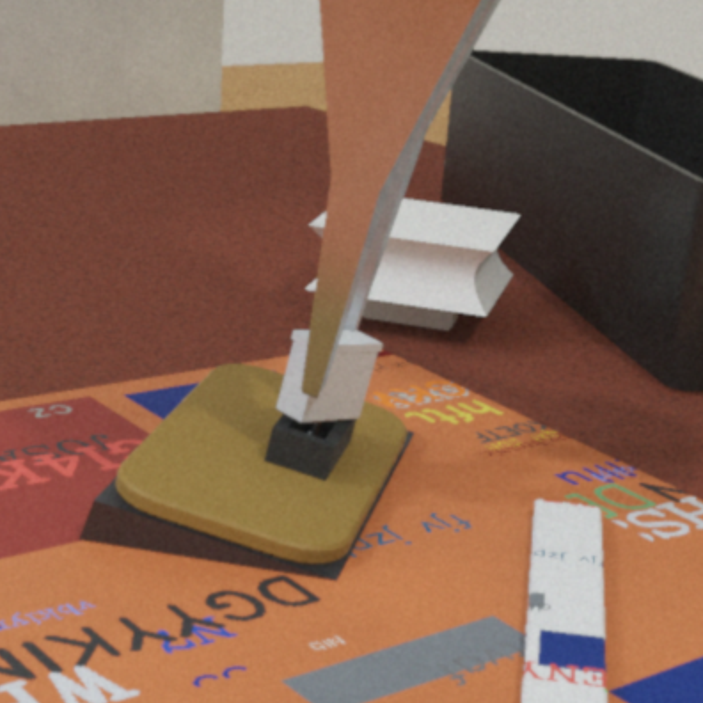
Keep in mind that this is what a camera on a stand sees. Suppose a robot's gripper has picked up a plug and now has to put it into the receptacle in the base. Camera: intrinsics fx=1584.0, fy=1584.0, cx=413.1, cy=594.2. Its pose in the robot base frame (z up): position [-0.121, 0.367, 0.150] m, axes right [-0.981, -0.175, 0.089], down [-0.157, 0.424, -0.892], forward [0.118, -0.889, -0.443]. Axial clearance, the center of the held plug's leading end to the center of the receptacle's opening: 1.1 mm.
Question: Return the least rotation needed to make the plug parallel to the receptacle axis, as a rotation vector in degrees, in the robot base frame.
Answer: [-5, 0, -1]
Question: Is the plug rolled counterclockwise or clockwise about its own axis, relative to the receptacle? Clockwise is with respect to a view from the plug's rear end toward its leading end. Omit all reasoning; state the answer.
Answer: Clockwise
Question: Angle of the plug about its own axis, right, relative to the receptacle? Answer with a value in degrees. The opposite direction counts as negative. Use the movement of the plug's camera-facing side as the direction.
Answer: -31.2
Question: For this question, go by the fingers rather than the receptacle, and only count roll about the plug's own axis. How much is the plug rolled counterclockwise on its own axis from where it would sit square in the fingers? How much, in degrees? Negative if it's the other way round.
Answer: -31.1
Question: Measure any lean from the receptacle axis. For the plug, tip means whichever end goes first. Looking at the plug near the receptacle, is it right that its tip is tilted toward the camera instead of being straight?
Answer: Yes
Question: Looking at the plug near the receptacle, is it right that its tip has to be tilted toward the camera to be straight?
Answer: No
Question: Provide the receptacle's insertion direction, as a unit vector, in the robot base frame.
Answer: [0.18, 0.00, -0.98]
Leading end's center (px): [318, 414]
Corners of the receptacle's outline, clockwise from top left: [309, 398], [344, 410], [325, 439], [287, 427]
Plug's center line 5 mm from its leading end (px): [323, 394]
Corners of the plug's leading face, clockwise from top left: [276, 409], [334, 405], [358, 418], [301, 423]
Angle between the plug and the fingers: 10.4°
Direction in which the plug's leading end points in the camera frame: [-0.27, 0.89, 0.37]
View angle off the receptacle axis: 67.9°
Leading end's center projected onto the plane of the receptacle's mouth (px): [317, 418]
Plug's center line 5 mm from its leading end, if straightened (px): [323, 395]
